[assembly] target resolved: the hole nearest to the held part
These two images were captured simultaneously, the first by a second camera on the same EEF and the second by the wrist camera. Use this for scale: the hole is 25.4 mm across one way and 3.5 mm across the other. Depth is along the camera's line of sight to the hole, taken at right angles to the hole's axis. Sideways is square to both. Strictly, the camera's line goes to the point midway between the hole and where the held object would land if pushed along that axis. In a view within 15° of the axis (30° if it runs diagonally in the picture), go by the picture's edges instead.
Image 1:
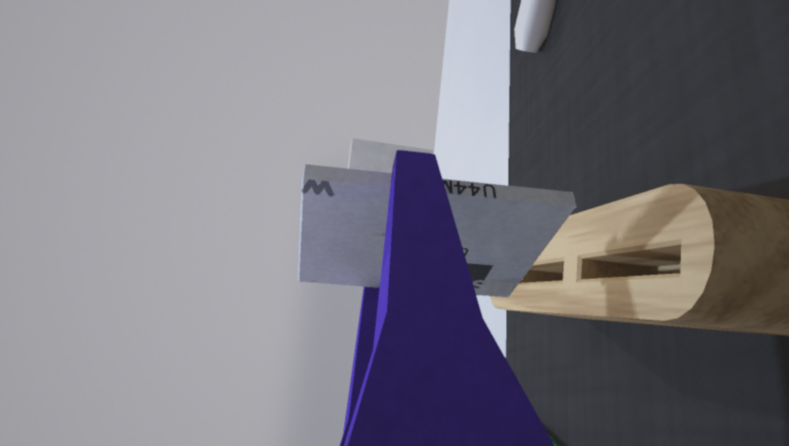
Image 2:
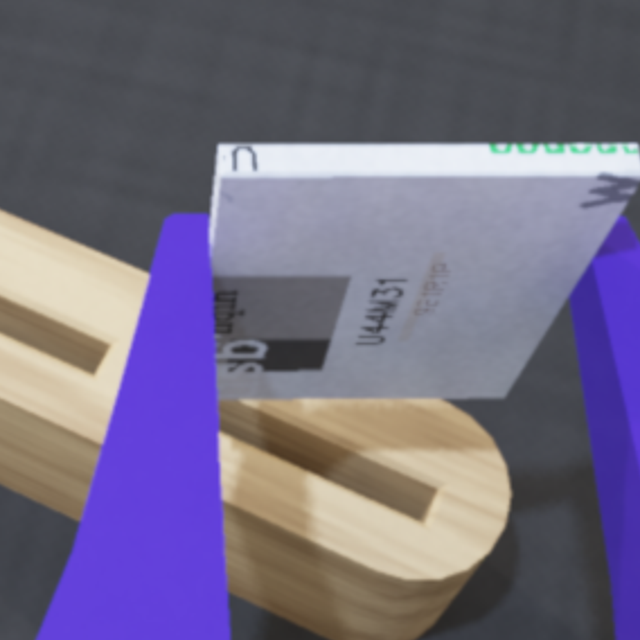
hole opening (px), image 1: (620, 264)
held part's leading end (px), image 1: (537, 251)
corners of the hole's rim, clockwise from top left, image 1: (578, 257), (678, 243), (677, 272), (577, 279)
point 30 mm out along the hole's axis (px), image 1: (416, 238)
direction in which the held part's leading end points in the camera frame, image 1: [0.99, 0.09, 0.13]
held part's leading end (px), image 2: (348, 387)
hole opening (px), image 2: (295, 443)
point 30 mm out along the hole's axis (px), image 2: (352, 265)
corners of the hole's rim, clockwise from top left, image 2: (172, 368), (440, 486), (426, 522), (155, 400)
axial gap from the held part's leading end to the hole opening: 13.6 mm
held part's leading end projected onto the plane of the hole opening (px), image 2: (323, 455)
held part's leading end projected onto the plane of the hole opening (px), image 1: (630, 263)
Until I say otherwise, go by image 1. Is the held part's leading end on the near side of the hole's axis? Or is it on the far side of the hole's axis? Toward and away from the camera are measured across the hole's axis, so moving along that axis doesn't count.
near side
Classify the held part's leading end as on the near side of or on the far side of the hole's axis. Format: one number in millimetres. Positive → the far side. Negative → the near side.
-2.6
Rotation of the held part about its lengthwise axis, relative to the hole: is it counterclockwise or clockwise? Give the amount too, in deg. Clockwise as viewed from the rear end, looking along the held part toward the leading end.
counterclockwise, 26°
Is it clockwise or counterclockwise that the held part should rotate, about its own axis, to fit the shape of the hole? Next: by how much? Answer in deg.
clockwise, 26°
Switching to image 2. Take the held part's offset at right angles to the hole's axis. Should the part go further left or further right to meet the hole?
left
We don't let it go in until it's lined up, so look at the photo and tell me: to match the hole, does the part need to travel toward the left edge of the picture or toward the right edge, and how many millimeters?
Toward the left edge, 2.6 mm
